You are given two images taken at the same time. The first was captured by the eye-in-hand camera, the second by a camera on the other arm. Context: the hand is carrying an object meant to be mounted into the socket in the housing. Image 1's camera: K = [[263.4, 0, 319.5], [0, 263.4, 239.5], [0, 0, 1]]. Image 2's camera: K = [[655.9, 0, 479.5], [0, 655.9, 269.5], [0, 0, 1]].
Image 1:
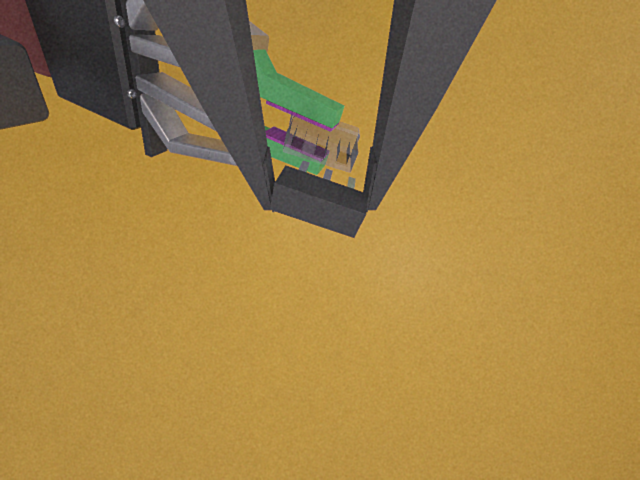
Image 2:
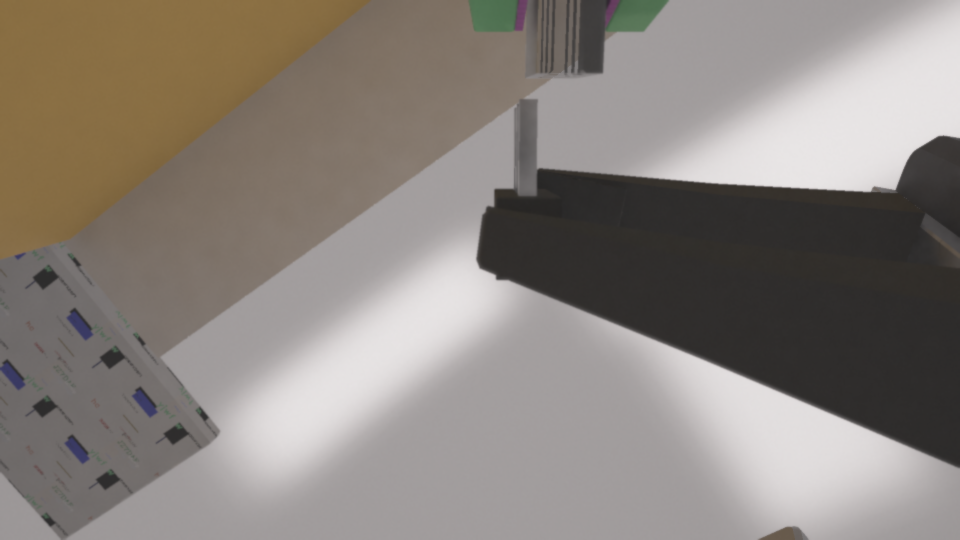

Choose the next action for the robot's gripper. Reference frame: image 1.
Tilt the object's back end 5° right, pivoting on its leading end. Move the object 0.54 cm left and 0.77 cm to the near side. Then guide it straight in.
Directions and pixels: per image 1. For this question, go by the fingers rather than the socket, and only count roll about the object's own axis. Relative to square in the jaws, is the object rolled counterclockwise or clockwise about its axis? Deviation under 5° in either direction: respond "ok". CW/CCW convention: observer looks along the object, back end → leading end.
Clockwise
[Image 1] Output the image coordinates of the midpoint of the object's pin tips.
(328, 172)
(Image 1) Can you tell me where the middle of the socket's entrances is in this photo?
(320, 151)
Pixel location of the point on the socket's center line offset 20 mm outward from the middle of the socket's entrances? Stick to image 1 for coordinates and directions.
(317, 170)
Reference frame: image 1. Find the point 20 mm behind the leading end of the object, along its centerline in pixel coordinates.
(322, 192)
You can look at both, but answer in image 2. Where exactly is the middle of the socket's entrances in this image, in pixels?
(559, 76)
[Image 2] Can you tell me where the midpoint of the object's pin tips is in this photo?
(524, 104)
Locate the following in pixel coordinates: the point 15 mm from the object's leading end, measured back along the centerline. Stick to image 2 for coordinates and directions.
(524, 173)
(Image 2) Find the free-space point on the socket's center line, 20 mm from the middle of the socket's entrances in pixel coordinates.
(556, 173)
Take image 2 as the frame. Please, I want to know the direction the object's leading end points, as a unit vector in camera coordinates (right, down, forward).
[0.00, -0.99, -0.17]
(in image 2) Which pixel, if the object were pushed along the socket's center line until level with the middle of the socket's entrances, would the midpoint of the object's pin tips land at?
(525, 77)
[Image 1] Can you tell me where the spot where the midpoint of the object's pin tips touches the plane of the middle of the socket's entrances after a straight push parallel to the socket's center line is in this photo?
(329, 167)
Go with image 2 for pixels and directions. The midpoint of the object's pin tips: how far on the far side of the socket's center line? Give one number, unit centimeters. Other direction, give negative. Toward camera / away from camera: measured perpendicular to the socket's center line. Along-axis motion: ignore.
+0.60
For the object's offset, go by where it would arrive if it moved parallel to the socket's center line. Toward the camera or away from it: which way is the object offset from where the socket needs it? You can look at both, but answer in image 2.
Away
